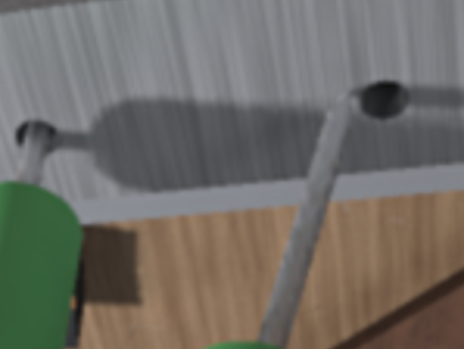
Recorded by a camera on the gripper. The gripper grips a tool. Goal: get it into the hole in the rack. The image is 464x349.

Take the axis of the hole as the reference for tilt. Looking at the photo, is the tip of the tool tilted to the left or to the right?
To the right.
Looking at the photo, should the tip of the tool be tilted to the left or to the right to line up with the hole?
To the left.
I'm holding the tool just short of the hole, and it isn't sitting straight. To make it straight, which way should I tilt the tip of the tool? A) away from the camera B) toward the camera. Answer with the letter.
B
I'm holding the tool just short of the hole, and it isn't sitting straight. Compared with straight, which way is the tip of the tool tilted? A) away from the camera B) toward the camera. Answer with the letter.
A
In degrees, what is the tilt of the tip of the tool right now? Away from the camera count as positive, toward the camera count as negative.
+2°
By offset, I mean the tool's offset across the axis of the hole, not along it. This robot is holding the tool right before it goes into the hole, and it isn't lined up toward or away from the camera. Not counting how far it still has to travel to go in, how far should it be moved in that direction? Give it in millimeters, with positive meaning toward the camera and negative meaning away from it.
-1.0 mm
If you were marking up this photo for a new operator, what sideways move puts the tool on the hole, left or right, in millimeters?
Right, 3.1 mm
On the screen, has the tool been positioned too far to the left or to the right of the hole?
It has been positioned too far to the left.
